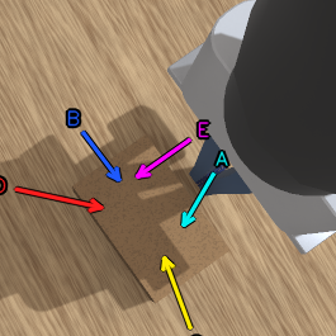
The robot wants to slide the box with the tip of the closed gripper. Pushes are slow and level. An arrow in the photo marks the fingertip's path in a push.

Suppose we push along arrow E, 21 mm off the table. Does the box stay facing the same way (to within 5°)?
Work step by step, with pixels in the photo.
The push goes from (189, 140) to (138, 176).
In the photo, it goes mostly left.
The center of mass is at (148, 219).
The push's line passes above the center of mass.
Pushing left, above the center of mass, turns it counterclockwise.
Answer: No
